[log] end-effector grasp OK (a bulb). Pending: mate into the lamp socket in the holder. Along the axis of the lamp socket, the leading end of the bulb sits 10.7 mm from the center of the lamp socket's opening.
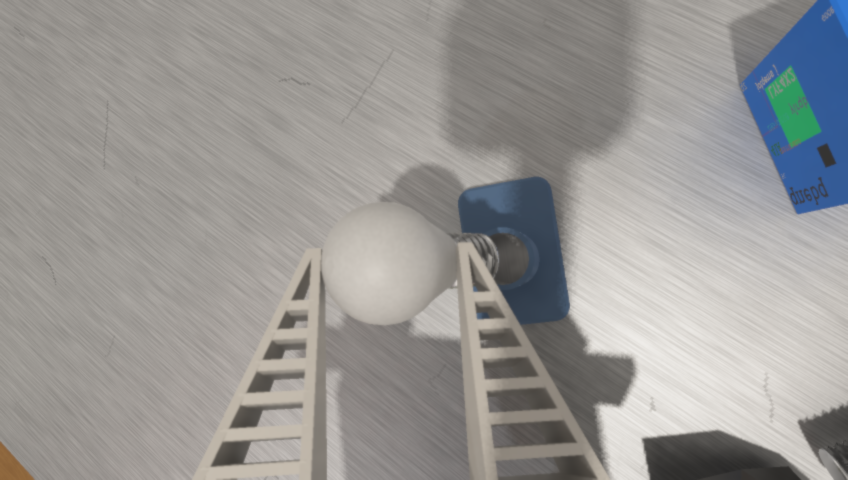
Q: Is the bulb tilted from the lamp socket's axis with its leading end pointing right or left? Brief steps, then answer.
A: Leading end at (480, 259)
30 mm back along its center line: (366, 263)
If it were straight, that would be at (447, 258)
The difference has a component of 90.4 px left
At about 5.37 px/mm, that's 90.4 / 5.37 = 16.8 mm
Its back end leans asin(16.8 / 30) = 34° that way, so its leading end points right
So: right
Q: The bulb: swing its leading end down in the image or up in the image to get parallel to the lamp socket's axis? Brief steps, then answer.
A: Leading end at (480, 259)
30 mm back along its center line: (366, 263)
If it were straight, that would be at (447, 258)
The difference has a component of 4.8 px down in the image
At about 5.69 px/mm, that's 4.8 / 5.69 = 0.8 mm
Its back end leans asin(0.8 / 30) = 2° that way, so its leading end points up in the image
So: down
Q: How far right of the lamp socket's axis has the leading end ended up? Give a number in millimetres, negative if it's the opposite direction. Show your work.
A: Leading end at (480, 259), lamp socket at (502, 258)
Gap along the axis ≈ 10.7 mm
Pushed straight in, it lands at (488, 259)
Its miss has a component of 13.6 px left
Scale that way ≈ 4.11 px/mm
Offset = 13.6 / 4.11 = 3.3 mm
So: -3.3
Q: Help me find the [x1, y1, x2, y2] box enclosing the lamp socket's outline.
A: [476, 232, 528, 284]
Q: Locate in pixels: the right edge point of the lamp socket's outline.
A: (528, 258)
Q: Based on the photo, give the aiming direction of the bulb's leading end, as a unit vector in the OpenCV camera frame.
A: [0.78, 0.00, 0.63]
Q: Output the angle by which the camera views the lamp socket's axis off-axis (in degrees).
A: 8
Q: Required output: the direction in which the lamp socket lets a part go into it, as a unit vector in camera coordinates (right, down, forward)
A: [0.29, 0.04, 0.96]
